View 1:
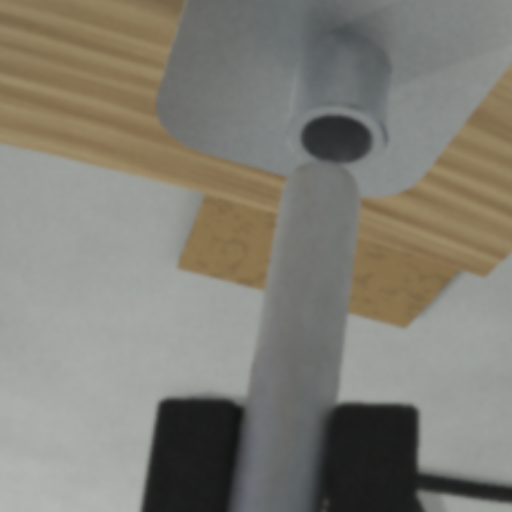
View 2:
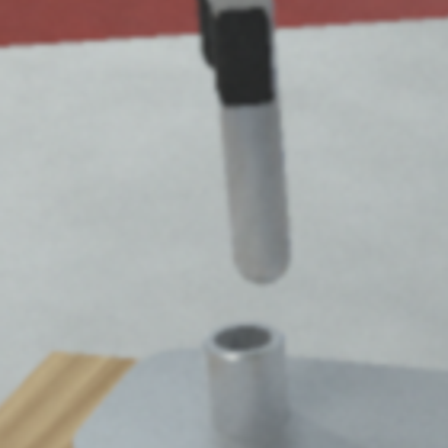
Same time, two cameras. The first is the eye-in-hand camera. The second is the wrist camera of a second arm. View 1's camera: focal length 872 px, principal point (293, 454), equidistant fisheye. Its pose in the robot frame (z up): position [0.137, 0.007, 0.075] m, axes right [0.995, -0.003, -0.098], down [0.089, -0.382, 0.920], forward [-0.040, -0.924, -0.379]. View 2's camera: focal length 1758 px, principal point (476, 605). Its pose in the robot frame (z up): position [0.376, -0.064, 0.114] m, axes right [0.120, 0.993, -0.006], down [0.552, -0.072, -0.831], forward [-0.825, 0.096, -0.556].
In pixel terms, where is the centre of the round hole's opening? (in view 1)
(336, 139)
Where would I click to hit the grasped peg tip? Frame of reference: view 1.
(325, 170)
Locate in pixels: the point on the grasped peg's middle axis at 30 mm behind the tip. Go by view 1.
(289, 414)
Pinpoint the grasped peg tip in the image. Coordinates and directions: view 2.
(264, 282)
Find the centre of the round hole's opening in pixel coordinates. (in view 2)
(243, 338)
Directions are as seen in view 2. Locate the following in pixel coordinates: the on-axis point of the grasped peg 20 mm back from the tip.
(252, 146)
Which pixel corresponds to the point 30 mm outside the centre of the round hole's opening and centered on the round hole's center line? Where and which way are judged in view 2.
(225, 138)
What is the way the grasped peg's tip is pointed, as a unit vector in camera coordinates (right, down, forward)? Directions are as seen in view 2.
[0.02, 0.85, 0.53]
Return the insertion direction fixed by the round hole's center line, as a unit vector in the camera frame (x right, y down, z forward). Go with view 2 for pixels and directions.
[0.01, 0.83, 0.56]
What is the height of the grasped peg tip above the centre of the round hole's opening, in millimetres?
8.3 mm
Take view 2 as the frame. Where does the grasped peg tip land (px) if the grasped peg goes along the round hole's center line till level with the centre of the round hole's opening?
(268, 334)
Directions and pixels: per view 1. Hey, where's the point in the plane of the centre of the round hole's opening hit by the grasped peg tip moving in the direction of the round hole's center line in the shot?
(330, 117)
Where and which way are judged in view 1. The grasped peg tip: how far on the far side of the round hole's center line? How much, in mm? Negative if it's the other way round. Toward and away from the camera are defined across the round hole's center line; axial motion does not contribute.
-3.7
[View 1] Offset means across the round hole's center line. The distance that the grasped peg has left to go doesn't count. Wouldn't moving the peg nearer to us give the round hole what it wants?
No
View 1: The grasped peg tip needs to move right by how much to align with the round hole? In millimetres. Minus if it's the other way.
+1.0
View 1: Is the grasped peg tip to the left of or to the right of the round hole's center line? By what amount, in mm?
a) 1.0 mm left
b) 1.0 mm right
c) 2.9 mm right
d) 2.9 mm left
a
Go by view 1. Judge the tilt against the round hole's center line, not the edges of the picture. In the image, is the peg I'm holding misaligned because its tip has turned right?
Yes
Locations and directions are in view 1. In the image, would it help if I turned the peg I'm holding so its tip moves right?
No
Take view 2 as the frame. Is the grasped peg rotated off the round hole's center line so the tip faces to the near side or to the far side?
near side
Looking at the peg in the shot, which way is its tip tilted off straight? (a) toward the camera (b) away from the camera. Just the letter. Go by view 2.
a
